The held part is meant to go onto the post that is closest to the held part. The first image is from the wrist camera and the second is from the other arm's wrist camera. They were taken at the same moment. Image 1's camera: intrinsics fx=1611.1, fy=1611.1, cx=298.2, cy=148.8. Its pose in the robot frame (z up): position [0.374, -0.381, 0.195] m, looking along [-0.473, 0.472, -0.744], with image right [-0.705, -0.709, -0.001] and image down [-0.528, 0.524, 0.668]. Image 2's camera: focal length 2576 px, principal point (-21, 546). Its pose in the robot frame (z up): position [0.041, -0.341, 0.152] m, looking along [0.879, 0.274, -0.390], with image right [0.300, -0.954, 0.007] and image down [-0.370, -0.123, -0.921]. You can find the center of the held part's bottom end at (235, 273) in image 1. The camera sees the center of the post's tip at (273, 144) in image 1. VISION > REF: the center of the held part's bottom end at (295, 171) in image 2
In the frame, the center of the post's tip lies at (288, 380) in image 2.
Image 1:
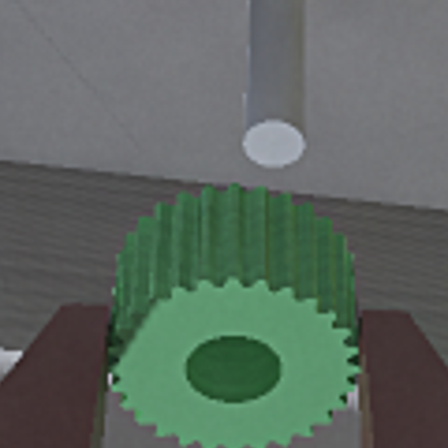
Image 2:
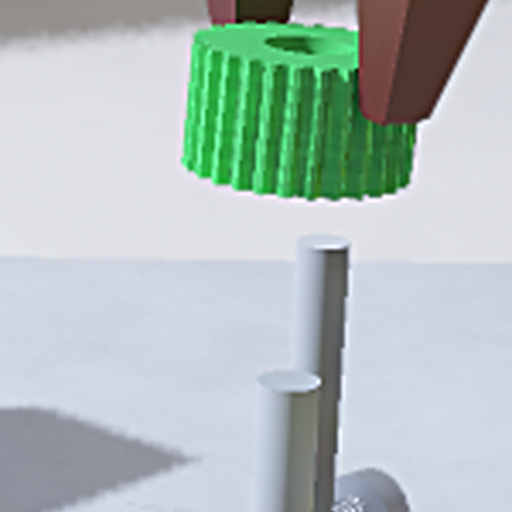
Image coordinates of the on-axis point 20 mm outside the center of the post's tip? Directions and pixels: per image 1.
(271, 276)
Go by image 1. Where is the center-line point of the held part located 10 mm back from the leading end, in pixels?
(234, 346)
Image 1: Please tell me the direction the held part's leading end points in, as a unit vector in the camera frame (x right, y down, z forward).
[-0.02, -0.63, 0.78]
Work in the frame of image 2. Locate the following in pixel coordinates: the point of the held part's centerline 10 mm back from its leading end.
(305, 74)
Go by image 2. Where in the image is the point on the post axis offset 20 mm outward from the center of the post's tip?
(299, 193)
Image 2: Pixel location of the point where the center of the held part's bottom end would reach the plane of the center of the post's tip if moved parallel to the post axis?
(284, 368)
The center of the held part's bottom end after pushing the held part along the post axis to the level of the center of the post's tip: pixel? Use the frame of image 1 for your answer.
(241, 131)
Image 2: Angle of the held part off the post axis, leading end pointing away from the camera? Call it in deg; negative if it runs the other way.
-1
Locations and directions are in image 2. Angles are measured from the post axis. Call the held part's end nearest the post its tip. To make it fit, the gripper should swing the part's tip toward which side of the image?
Right
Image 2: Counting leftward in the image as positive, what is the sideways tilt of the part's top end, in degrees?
-3°
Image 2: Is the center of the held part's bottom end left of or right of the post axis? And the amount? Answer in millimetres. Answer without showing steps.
left, 1 mm
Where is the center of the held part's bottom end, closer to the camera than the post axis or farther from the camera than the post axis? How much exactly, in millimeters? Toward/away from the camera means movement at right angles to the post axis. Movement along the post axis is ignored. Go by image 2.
farther, 4 mm
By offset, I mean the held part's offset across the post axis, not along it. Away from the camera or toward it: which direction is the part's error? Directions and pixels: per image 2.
Away from the camera.
